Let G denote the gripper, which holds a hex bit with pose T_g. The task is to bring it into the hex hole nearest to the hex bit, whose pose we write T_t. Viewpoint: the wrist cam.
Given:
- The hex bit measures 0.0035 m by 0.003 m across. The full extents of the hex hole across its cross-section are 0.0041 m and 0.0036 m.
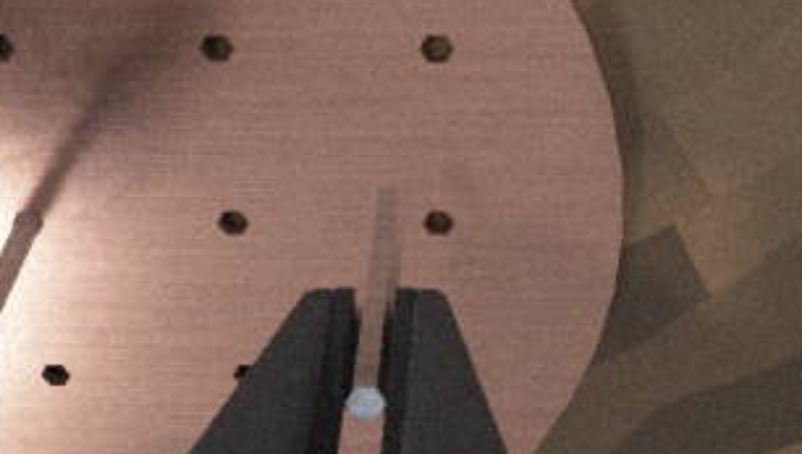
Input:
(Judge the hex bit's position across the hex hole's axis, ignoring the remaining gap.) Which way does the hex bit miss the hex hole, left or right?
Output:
left

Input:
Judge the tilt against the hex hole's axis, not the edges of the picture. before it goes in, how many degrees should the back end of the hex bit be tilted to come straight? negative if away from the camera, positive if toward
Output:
-10°
